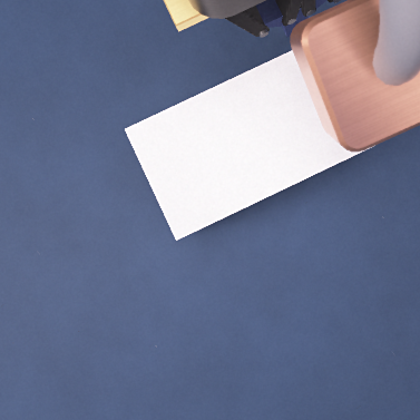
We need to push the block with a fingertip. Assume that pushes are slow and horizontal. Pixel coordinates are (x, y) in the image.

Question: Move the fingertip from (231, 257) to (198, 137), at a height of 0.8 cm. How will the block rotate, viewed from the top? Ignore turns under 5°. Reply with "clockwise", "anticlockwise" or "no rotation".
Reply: clockwise
